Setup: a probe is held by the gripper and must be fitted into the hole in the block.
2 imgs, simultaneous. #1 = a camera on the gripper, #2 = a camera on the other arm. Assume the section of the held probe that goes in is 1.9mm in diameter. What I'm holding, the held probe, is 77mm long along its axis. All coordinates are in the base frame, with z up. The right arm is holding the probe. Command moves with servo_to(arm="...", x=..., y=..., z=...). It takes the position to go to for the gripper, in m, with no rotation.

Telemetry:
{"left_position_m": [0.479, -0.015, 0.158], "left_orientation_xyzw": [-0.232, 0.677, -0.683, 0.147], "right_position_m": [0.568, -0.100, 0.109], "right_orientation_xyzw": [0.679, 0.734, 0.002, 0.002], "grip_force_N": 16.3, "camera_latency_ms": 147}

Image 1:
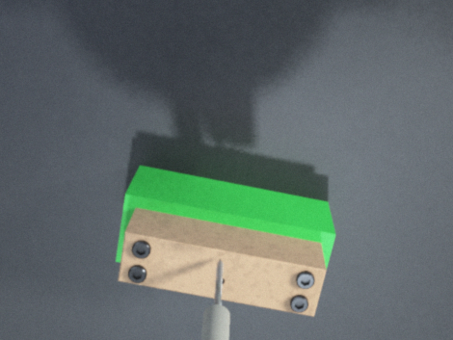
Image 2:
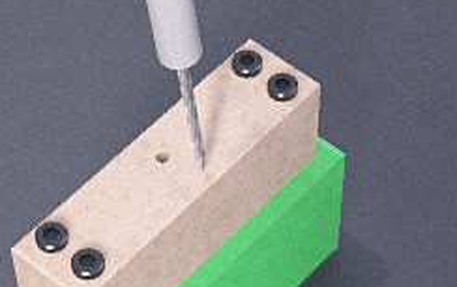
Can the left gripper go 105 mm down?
servo_to(arm="left", x=0.479, y=-0.015, z=0.053)
